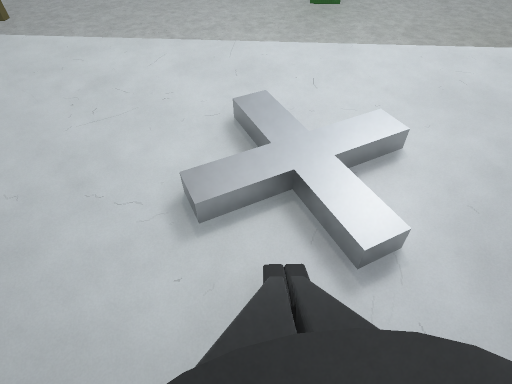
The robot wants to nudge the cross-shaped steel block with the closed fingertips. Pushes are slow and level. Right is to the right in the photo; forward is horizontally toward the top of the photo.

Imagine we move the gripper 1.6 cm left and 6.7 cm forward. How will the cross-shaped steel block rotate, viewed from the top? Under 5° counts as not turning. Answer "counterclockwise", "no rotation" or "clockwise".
clockwise

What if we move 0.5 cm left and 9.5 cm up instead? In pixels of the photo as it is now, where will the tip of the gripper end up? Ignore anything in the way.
(279, 39)

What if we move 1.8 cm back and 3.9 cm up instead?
(293, 261)
